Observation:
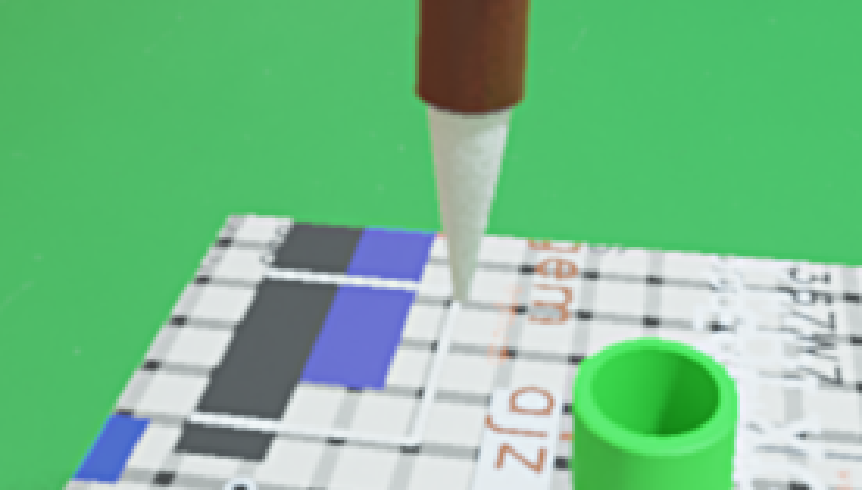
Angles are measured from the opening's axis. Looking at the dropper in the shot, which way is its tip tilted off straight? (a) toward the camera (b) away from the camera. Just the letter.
a
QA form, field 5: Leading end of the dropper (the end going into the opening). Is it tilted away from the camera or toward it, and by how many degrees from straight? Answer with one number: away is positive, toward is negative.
-10°
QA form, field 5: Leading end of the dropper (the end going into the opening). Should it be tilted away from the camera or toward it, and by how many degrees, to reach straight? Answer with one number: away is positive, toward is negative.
10°
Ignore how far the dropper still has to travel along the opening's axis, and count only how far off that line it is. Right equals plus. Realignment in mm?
26.4 mm
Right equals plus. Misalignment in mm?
-26.4 mm
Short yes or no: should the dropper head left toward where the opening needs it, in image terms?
No
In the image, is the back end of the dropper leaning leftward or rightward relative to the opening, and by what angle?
Rightward, 3°
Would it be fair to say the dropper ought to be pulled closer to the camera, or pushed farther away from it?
pulled
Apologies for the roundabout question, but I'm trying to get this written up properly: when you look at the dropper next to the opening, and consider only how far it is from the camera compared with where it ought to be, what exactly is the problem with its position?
It's too far from the camera
